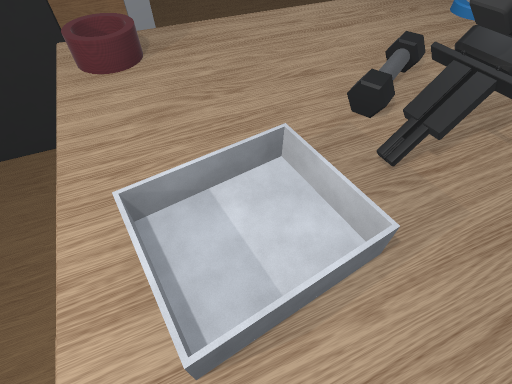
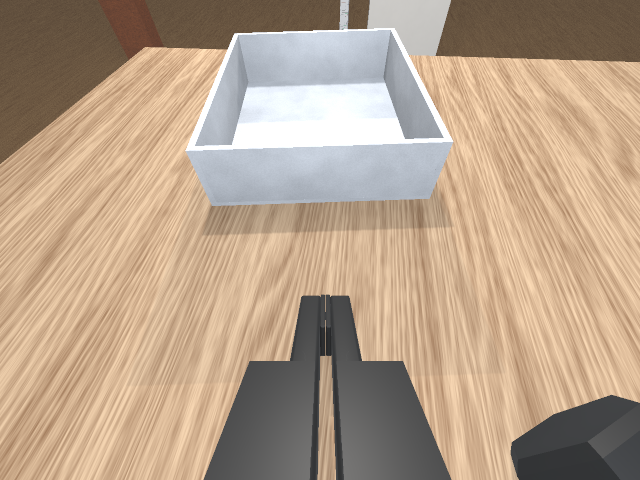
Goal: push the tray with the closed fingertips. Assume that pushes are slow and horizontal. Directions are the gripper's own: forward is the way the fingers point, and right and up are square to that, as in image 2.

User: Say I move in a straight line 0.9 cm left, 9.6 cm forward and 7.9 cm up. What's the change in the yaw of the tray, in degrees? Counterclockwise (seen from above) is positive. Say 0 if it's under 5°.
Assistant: 0

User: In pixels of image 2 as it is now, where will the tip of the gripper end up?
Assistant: (311, 144)
